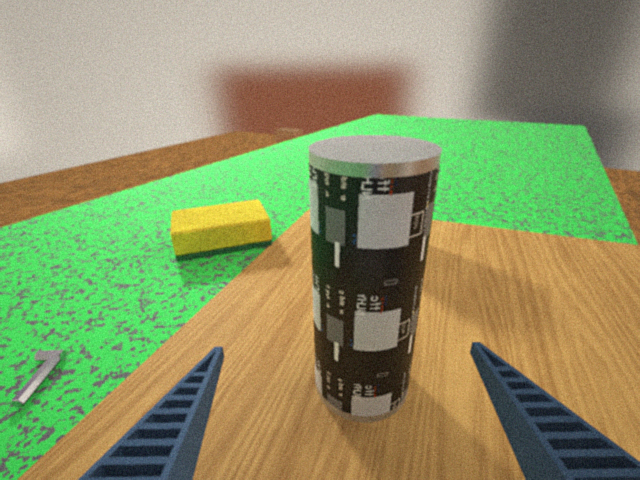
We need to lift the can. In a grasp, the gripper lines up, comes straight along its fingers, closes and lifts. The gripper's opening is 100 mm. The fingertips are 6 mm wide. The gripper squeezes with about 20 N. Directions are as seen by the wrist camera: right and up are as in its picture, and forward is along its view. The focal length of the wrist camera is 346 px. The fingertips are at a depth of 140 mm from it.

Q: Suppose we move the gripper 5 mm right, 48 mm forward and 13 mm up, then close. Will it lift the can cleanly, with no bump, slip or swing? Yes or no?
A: Yes
